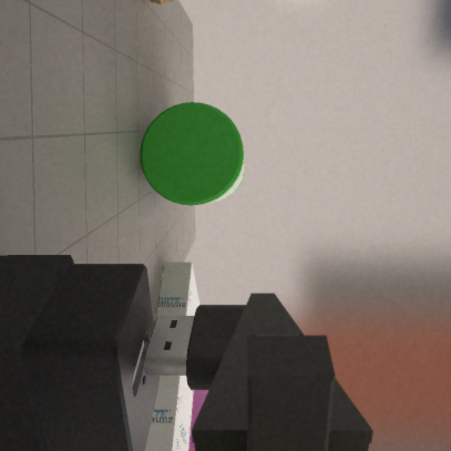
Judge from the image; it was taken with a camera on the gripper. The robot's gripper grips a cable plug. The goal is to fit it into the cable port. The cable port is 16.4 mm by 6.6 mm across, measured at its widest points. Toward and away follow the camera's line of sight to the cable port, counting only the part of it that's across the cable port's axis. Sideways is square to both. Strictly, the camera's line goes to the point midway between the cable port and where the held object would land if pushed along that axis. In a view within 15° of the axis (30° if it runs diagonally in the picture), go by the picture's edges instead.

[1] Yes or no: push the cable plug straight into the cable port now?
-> No. Tilt the cable plug's rear end 2.8° to the far side, pivoting on its leading end. Move the cable plug 4 mm toward the bottom of the picture and 3 mm to the near side. Then slide it straight in.
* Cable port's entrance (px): (141, 362)
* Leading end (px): (152, 343)
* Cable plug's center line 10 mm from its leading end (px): (190, 344)
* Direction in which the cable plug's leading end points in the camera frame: [-1.00, 0.02, 0.07]
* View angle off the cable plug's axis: 75.2°
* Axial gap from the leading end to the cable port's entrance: 2 mm
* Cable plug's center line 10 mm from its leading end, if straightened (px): (190, 343)
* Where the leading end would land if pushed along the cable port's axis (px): (146, 343)
